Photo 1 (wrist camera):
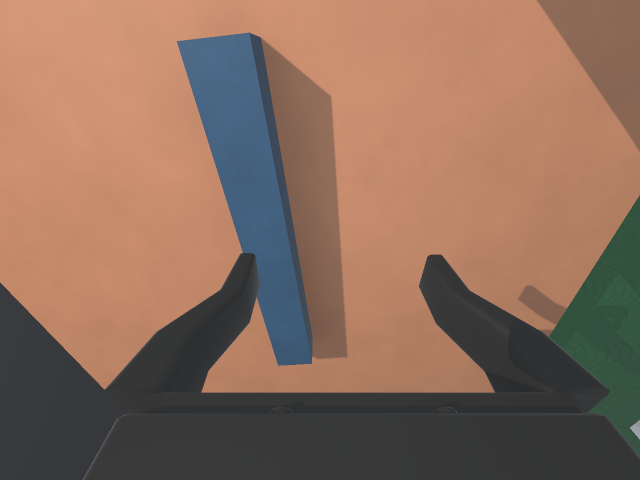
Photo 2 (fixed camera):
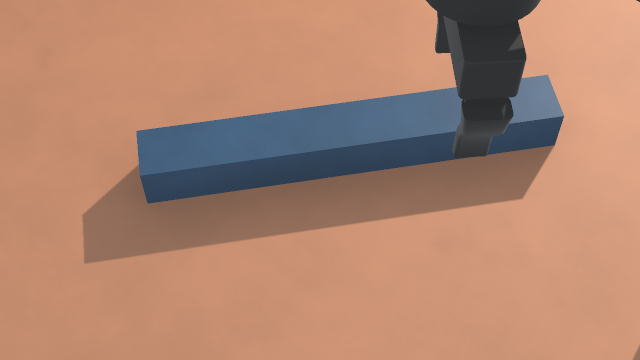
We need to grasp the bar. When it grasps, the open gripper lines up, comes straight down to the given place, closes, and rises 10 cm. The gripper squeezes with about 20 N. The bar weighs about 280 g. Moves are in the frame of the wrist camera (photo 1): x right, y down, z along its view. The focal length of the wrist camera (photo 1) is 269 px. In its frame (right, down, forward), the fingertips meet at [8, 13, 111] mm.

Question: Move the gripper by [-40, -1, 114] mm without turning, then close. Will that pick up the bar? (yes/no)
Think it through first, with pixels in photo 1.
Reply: Open fingertips: [240, 253] and [322, 254]
Their height above the table: 13 mm
Way in: clear.
The fingers overlap it by 19 mm from their tips.
Width at the pads: 36 mm
Once gripped, the pads press on it about 5° from head-on.
Weight: about 280 g
Center of mass: [272, 249], 7 mm horizontally from the middle of where it's gripped
The pads can hold that.
Answer: yes

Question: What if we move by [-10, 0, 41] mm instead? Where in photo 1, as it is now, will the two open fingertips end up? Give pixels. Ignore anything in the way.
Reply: [257, 262] and [377, 263]

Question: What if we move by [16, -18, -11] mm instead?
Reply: [295, 225] and [478, 227]
